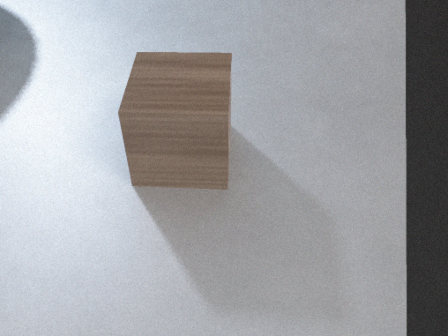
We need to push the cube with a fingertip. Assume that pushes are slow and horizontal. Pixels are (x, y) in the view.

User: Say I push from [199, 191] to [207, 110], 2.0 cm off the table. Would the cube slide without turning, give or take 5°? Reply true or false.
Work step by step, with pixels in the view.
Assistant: In the view, it goes mostly up.
The center of mass is at [181, 119]. Projected to the push's height, it's at [181, 114].
The push's line passes right of the center of mass.
Pushing up, right of the center of mass, turns it counterclockwise.
Answer: false
